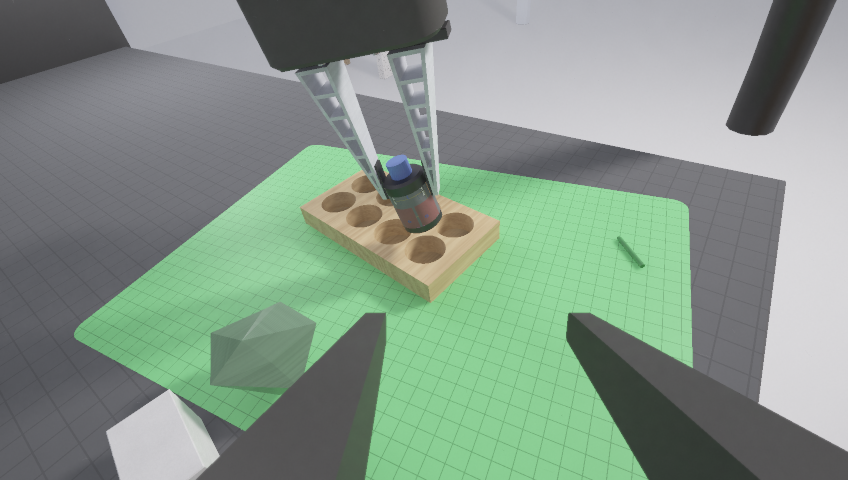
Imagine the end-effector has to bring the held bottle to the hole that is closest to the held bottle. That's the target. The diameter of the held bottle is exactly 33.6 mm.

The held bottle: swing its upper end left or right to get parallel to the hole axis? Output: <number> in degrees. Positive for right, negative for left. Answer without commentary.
15
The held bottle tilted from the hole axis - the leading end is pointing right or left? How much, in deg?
15° right
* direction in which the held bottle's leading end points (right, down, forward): [0.35, 0.74, 0.57]
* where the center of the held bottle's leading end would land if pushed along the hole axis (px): (426, 243)
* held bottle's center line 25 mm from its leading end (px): (412, 197)
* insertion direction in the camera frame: [0.10, 0.74, 0.66]
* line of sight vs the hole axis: 47°
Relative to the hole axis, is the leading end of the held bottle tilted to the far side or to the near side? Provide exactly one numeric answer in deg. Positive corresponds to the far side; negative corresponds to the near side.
-5
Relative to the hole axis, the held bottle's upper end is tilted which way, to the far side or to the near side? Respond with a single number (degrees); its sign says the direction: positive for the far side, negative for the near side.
5
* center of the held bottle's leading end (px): (423, 221)
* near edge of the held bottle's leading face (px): (424, 232)
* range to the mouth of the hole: 33.7 cm
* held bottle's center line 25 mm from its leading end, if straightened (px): (420, 197)
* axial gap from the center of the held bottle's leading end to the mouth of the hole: 24.0 mm
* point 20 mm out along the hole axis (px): (422, 231)
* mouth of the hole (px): (425, 248)
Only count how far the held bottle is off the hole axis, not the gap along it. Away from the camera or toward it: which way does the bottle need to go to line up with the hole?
toward
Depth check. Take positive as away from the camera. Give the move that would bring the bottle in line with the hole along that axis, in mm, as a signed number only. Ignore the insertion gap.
-7.2
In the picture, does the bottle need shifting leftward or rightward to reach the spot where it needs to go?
It needs shifting leftward.
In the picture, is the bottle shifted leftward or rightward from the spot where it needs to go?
It's shifted rightward.
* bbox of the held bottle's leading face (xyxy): [407, 210, 440, 233]
